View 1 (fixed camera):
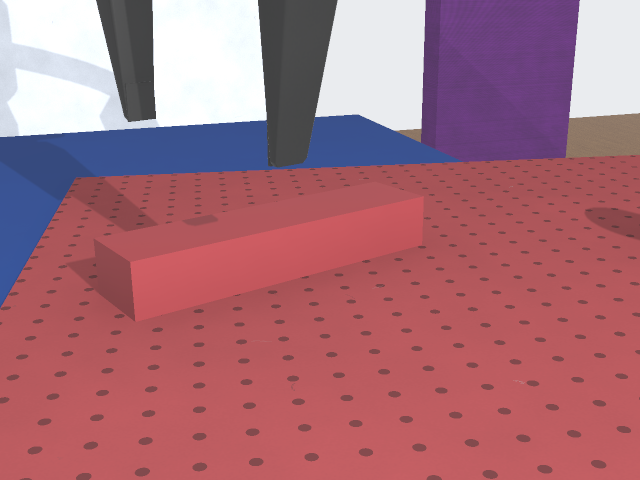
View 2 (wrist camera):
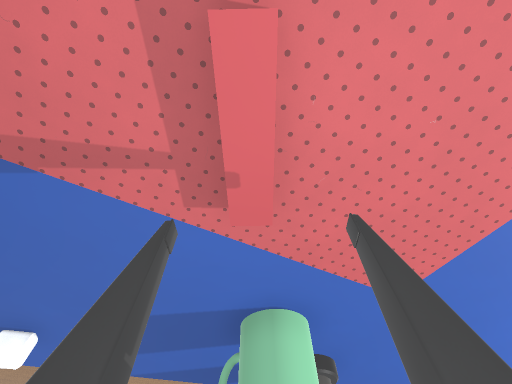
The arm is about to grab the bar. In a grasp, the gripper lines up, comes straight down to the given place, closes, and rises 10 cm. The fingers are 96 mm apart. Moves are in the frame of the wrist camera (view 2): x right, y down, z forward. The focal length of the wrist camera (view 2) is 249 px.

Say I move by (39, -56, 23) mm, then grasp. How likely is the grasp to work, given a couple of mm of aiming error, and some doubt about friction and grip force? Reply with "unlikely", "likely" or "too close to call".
unlikely

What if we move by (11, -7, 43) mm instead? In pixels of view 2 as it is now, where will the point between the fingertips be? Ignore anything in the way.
(274, 206)
